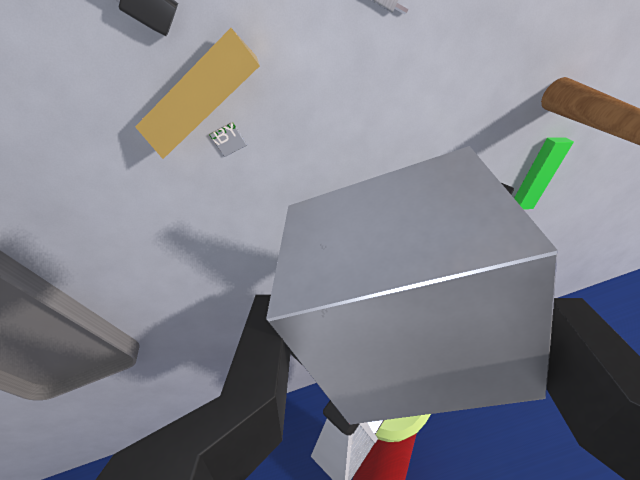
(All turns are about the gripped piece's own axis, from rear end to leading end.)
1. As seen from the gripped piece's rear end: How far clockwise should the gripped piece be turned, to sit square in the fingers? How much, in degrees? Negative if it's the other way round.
+22
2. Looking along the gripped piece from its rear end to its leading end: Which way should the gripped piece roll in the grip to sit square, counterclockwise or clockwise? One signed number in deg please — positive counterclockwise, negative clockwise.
-22
